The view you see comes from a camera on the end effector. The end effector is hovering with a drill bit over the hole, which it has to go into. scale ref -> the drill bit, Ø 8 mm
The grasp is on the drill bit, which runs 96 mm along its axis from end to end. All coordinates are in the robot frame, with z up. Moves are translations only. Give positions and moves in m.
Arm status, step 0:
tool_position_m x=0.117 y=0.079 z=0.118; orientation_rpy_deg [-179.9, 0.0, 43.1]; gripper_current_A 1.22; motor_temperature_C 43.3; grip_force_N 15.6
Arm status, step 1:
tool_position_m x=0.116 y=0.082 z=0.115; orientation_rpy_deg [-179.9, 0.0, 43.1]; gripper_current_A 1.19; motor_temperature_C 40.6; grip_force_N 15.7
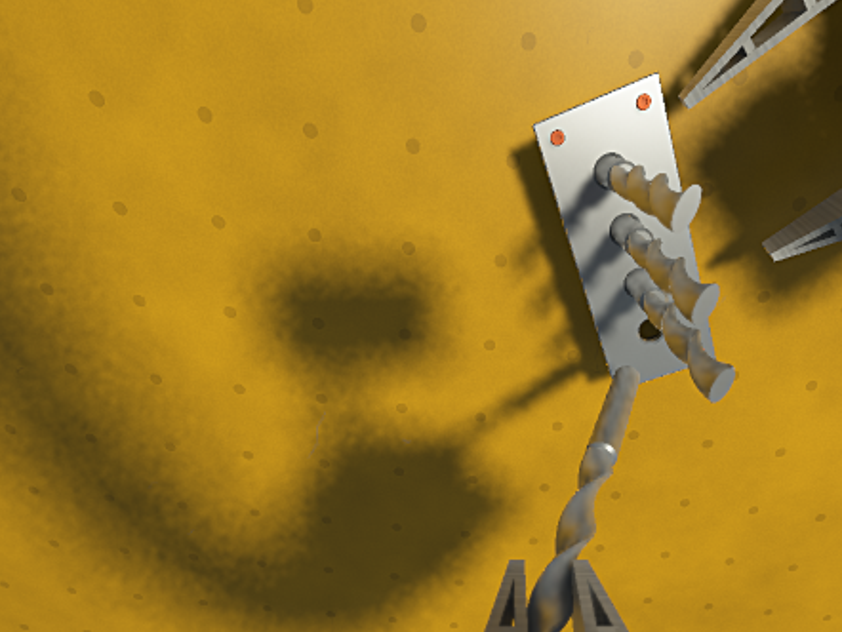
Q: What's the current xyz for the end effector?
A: x=0.116 y=0.082 z=0.115

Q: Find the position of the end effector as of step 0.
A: x=0.117 y=0.079 z=0.118

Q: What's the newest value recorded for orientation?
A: [-179.9, 0.0, 43.1]

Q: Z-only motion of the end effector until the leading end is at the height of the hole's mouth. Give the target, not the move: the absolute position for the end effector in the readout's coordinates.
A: x=0.116 y=0.082 z=0.099
